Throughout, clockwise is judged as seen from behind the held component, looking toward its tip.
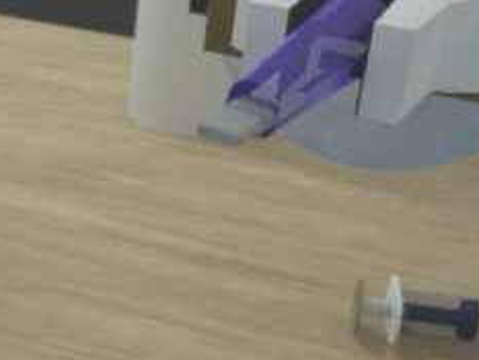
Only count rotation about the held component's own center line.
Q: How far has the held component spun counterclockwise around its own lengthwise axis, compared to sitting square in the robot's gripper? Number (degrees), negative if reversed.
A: 5
